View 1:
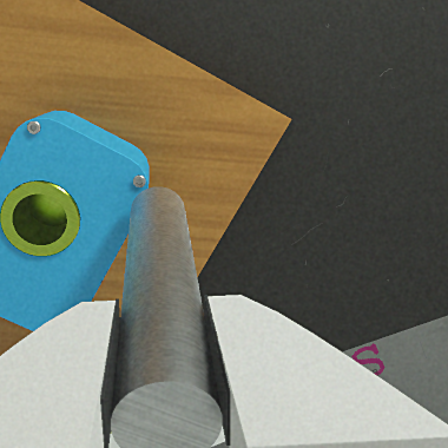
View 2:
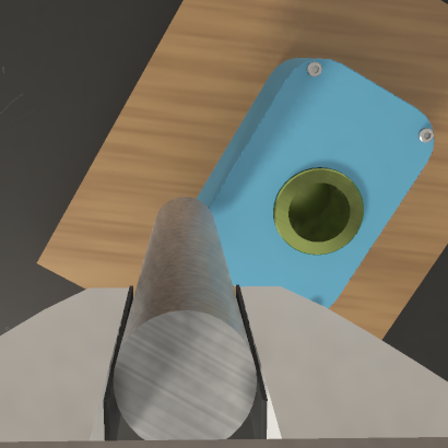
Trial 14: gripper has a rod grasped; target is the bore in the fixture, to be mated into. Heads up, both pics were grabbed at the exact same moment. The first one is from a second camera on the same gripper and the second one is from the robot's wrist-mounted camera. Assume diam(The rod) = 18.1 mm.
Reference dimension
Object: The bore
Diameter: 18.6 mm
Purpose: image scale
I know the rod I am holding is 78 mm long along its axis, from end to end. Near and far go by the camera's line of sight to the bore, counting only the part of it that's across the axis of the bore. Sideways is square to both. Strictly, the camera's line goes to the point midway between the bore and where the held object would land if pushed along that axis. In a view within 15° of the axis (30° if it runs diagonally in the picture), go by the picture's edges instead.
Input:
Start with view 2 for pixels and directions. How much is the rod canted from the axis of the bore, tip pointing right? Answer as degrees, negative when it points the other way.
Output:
-3
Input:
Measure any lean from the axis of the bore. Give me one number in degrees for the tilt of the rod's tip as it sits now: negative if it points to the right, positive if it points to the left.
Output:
+3°
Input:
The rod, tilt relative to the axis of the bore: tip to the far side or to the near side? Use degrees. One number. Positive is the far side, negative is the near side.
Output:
7
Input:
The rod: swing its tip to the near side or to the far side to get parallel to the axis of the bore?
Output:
near side
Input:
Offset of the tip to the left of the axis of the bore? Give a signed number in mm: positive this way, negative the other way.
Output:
38.4
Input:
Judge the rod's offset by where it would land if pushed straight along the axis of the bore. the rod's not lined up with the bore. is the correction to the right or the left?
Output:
to the right
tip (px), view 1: (157, 211)
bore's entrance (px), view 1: (39, 220)
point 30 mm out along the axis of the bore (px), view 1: (11, 257)
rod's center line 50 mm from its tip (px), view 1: (161, 310)
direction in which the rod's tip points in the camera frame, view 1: [-0.03, -0.34, 0.94]
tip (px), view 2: (184, 227)
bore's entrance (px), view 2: (319, 212)
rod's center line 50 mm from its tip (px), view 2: (184, 294)
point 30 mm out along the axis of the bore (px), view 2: (355, 255)
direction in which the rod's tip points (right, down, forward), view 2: [0.00, -0.02, 1.00]
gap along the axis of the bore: 4.2 mm
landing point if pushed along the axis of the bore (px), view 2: (184, 222)
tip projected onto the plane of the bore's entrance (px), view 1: (157, 207)
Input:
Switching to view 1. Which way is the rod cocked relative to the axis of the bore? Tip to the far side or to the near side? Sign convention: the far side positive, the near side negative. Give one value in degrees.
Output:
-6
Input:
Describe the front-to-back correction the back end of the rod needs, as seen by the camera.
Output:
Leaning toward the camera
